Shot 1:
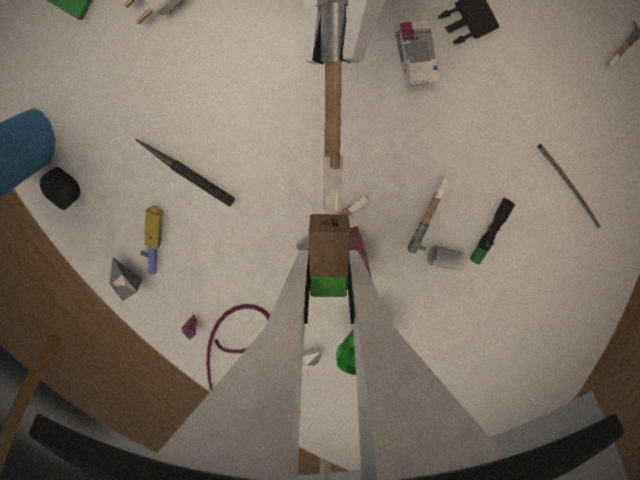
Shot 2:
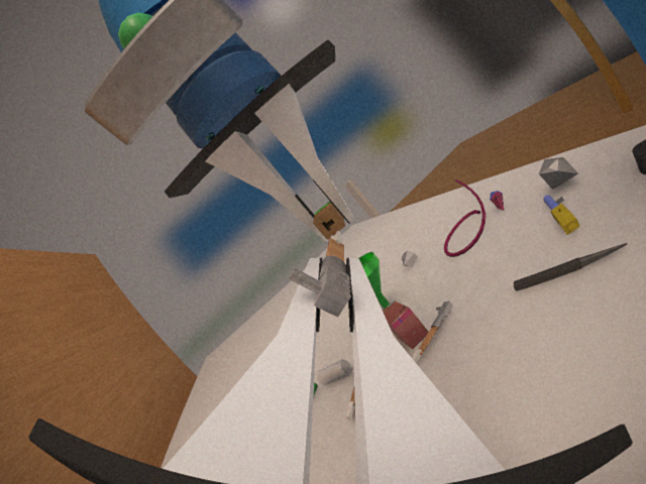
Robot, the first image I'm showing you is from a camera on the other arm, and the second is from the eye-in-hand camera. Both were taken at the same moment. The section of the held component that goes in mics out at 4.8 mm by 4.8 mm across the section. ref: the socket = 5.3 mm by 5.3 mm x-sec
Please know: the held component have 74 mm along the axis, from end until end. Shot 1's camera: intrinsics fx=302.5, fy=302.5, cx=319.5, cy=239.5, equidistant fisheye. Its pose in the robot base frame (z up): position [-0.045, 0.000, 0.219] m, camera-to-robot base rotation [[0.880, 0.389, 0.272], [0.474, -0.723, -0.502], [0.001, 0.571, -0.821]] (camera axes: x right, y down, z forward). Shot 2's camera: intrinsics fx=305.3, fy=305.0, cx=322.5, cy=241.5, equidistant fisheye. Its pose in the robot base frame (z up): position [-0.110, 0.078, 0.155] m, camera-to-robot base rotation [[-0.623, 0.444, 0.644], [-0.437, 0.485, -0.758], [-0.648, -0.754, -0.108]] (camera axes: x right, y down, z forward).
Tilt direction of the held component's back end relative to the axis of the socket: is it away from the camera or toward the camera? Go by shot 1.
Toward
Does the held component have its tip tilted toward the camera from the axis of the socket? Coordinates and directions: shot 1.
No
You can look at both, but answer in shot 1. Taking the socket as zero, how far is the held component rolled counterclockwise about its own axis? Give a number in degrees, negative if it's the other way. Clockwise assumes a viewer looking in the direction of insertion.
22.5
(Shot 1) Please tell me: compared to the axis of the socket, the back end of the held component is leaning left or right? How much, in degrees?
Right, 0.1°
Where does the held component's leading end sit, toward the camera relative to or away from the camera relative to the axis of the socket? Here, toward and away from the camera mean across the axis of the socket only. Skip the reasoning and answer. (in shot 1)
Away
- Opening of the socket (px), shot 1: (329, 222)
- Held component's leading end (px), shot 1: (331, 209)
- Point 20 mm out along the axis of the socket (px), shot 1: (330, 155)
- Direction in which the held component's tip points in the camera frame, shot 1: [0.00, 0.84, 0.54]
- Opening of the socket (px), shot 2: (329, 224)
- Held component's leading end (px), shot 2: (336, 235)
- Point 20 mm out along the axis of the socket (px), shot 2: (328, 234)
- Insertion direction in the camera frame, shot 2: [0.03, -0.29, 0.96]
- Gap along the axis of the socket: 1 mm
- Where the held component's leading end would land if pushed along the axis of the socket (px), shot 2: (336, 235)
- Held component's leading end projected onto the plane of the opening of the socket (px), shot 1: (331, 213)
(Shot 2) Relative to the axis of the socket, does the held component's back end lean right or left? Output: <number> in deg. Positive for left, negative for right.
2.1
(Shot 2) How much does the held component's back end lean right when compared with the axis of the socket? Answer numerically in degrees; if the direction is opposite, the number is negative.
-2.1
